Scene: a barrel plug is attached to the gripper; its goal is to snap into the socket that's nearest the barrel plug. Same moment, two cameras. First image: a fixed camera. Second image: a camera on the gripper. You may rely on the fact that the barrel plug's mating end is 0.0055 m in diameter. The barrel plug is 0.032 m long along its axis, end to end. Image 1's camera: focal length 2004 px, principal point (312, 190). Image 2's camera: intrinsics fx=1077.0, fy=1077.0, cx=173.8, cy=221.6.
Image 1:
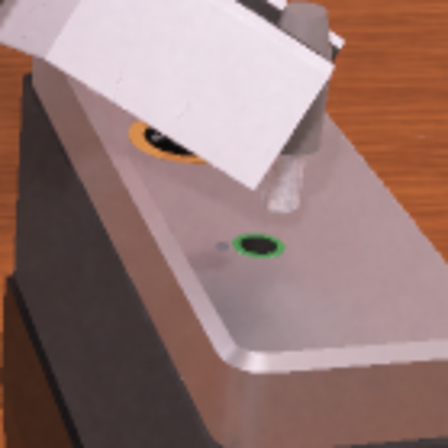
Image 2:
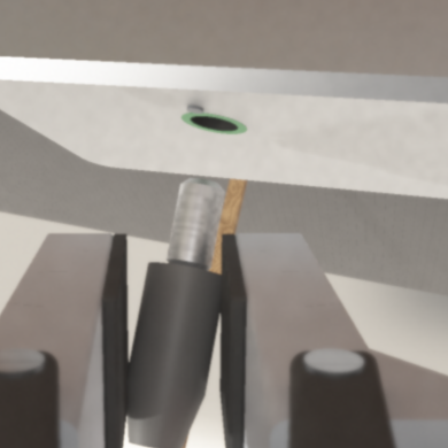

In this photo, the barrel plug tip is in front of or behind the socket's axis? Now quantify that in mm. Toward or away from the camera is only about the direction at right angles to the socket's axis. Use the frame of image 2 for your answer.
2.6 mm behind

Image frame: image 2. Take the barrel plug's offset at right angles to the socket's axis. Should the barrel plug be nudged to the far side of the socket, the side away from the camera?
No

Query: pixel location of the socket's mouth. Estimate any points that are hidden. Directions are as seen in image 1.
(258, 245)

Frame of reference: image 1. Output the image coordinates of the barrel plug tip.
(279, 208)

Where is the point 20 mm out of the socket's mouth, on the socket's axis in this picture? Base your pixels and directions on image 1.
(271, 126)

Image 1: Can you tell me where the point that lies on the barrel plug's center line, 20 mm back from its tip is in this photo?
(295, 86)

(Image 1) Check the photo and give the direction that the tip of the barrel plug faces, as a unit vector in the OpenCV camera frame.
[-0.12, 0.90, 0.42]

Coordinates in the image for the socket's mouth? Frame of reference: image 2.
(214, 123)

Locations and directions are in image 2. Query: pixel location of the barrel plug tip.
(203, 182)

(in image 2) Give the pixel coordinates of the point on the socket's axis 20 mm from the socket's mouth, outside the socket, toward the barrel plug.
(182, 285)

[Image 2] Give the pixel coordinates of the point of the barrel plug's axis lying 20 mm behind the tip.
(173, 344)

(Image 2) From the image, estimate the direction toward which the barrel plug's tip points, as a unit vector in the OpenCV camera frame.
[0.19, -0.97, 0.15]

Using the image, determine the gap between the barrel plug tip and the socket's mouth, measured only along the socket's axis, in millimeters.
6.8

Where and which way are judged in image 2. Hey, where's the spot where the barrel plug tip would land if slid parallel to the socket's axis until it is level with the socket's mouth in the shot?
(214, 129)

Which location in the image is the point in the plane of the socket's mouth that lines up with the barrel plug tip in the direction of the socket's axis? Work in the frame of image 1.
(275, 247)
